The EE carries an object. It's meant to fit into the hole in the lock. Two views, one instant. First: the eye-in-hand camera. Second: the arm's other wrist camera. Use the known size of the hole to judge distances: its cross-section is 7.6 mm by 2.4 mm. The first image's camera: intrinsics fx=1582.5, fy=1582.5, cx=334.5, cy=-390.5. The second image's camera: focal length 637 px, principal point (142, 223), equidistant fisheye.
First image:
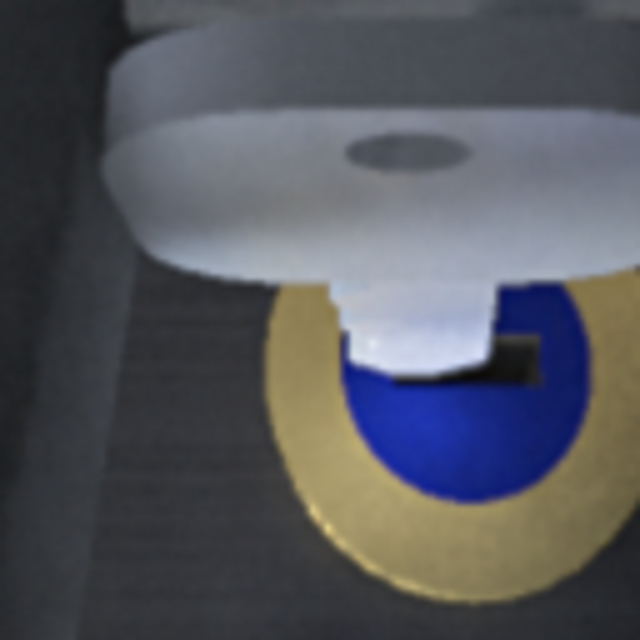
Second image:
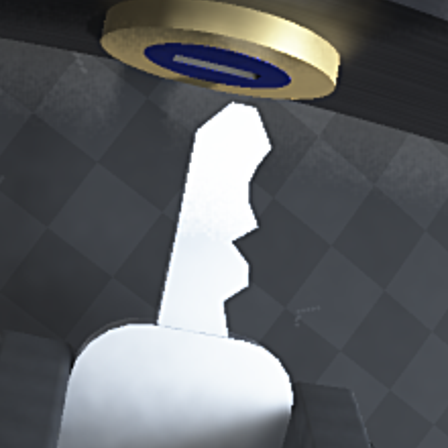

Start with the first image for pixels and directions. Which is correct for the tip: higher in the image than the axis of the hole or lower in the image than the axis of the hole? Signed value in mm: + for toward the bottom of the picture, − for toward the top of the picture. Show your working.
Tip at (412, 352), hole at (465, 360)
Gap along the axis ≈ 3.0 mm
Pushed straight in, it lands at (412, 364)
Its miss has a component of 3.6 px toward the bottom of the picture
Scale that way ≈ 21.24 px/mm
Offset = 3.6 / 21.24 = 0.2 mm
Final answer: 0.2
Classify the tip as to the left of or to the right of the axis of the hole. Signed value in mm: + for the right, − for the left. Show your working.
Tip at (412, 352), hole at (465, 360)
Gap along the axis ≈ 3.0 mm
Pushed straight in, it lands at (412, 364)
Its miss has a component of 53.7 px to the left
Scale that way ≈ 19.56 px/mm
Offset = 53.7 / 19.56 = 2.7 mm
Final answer: -2.7
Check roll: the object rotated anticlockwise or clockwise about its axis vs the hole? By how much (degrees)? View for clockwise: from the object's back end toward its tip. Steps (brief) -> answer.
Across its tip, its midline runs from (391, 352) to (433, 352)
Matched to the hole, that would run from (391, 352) to (433, 352)
So it's rolled about 0°
Final answer: 0°
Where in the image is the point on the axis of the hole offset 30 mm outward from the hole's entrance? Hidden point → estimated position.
(485, 183)
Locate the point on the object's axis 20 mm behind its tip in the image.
(409, 242)
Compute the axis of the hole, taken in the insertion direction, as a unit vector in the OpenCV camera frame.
[0.04, 0.59, 0.80]
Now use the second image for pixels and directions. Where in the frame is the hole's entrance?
(217, 67)
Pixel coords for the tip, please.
(241, 107)
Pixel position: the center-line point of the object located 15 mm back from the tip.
(206, 278)
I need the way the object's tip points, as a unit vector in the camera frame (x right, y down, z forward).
[0.20, -0.98, -0.03]
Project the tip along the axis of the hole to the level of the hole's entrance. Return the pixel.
(248, 74)
